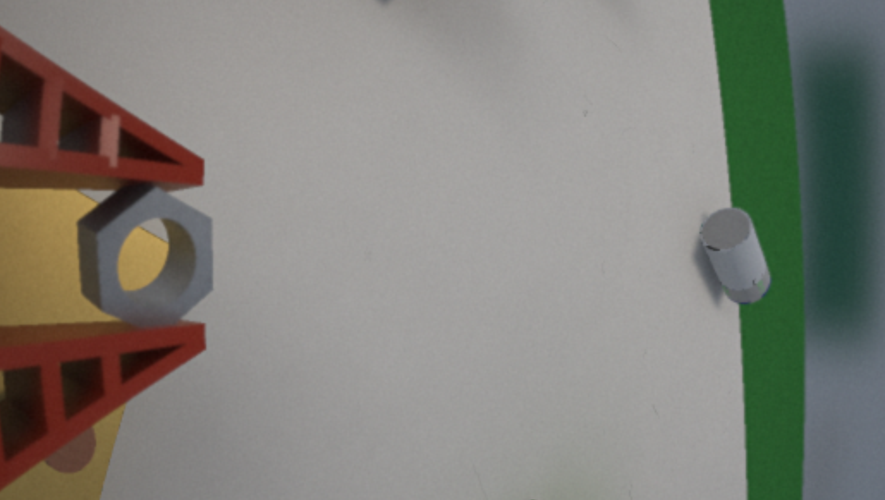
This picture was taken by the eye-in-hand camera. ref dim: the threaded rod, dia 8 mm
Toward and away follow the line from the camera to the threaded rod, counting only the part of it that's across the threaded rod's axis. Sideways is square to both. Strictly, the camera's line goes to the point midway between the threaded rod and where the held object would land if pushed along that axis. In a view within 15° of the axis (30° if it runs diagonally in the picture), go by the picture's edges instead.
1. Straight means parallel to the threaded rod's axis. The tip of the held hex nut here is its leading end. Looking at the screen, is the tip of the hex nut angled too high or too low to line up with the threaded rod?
Too high
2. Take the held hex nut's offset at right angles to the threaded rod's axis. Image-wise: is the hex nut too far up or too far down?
Too far up
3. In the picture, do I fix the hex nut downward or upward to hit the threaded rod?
Fix it downward in the picture.
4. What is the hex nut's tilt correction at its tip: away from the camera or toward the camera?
The tip needs 6° away from the camera.
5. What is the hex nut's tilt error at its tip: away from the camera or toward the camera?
The tip is off by 6° toward the camera.
